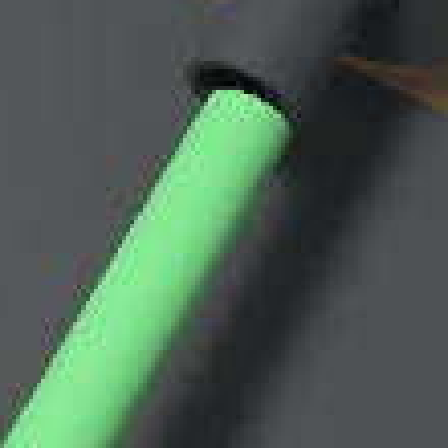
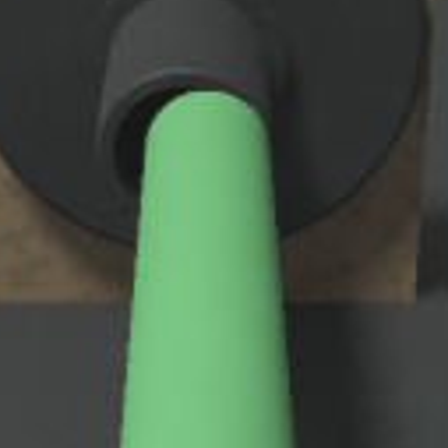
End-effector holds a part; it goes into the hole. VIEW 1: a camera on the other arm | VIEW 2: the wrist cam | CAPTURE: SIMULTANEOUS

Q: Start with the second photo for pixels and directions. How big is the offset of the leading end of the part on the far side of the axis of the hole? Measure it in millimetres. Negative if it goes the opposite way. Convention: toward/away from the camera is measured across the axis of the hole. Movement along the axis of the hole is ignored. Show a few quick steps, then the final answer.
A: The second photo: leading end at (207, 149), hole at (184, 154)
The first photo: leading end at (249, 117), hole at (241, 99)
Let g be the gap along the axis, d the offset away from the second photo's camera, and s the offset to the right in the second photo
s ≈ 2.0 mm
In the second photo it looks -0.5 mm out along the axis: 0.39 g + 0.92 d - 0.02 s = -0.5
In the first photo it looks 1.3 mm out along the axis: 0.9 g + 0.44 d - 0.04 s = 1.3
Solving: g = 2.2 mm, d = -1.5 mm
So: -1.5
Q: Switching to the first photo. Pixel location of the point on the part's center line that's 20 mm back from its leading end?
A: (169, 256)
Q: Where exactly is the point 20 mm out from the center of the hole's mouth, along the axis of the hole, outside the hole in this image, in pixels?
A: (161, 236)
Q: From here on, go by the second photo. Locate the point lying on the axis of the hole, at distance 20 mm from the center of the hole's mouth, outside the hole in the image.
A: (181, 255)
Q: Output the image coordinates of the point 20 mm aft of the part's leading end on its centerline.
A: (207, 252)
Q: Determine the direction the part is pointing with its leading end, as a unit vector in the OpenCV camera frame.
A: [0.00, -0.51, 0.86]
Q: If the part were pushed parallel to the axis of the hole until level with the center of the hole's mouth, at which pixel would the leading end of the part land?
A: (207, 140)
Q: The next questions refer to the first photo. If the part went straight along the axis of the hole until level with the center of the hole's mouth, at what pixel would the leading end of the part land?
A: (257, 102)
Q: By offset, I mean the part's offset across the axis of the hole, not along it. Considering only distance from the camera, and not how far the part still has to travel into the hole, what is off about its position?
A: It is too close to the camera
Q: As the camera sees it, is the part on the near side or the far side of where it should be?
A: the near side
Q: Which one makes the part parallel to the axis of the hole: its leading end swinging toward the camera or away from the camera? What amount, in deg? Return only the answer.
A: 0°
